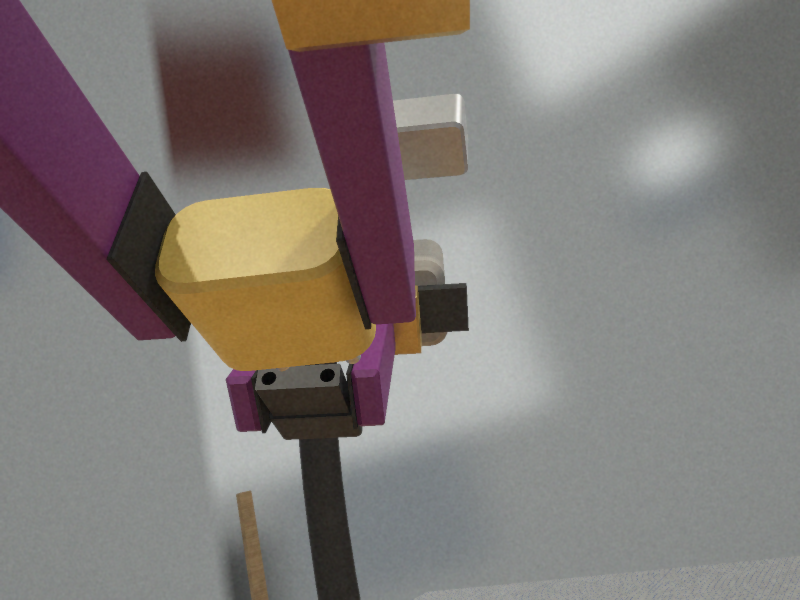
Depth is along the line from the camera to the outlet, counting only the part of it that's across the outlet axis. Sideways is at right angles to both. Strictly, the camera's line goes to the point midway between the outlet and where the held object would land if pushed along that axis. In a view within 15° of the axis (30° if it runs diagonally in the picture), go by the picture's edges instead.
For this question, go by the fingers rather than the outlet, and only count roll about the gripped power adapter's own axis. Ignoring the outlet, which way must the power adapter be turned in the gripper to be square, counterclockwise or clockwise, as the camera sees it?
It must be turned clockwise in the gripper.

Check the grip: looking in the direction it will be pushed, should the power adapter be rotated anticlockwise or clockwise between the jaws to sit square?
It should be rotated clockwise between the jaws.

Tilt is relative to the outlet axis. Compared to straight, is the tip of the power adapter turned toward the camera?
No

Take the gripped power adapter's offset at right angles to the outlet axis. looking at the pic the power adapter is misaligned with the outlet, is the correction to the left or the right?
to the left

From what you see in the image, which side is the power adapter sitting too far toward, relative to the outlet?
The right

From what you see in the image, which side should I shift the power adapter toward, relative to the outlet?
The left

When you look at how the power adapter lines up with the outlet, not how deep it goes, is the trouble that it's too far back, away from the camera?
No

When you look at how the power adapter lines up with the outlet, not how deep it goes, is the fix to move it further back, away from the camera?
Yes

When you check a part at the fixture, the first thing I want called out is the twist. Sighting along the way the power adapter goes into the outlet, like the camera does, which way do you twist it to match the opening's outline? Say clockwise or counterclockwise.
clockwise

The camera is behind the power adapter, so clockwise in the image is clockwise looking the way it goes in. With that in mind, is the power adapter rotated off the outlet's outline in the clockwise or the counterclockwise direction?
It's rotated off in the counterclockwise direction.

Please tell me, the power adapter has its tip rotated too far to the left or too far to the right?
Too far to the right.

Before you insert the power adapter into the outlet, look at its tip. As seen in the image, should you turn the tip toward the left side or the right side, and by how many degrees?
The left side, 2 degrees

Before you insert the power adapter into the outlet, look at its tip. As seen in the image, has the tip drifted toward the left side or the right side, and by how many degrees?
The right side, 2 degrees
